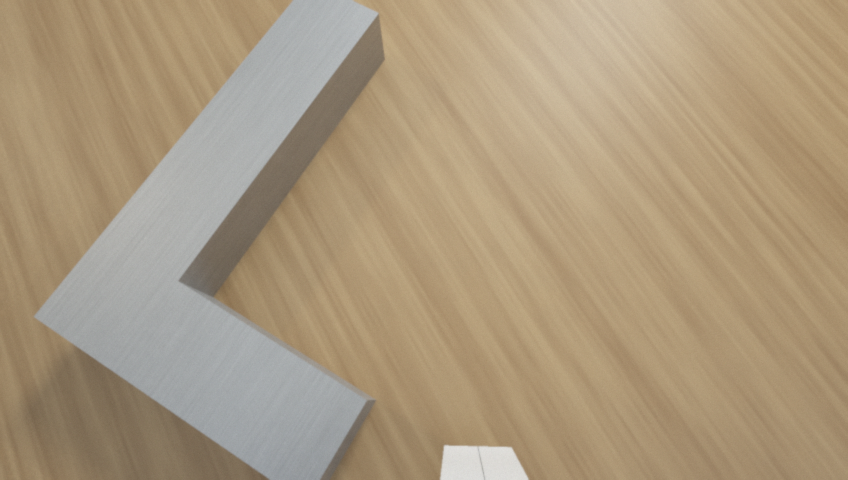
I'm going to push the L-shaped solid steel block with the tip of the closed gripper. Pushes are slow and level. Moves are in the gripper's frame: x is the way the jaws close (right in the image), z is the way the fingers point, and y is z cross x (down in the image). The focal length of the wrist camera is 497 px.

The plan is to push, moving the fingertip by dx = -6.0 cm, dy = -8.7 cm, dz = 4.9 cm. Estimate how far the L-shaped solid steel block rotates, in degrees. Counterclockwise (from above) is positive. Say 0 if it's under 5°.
24

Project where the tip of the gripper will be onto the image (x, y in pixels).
(255, 59)

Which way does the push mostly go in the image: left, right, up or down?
up

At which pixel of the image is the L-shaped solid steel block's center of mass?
(242, 230)

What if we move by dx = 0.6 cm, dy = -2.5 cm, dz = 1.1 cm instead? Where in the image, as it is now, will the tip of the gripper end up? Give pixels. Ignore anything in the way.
(501, 325)

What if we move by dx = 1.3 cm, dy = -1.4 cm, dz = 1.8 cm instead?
(527, 362)
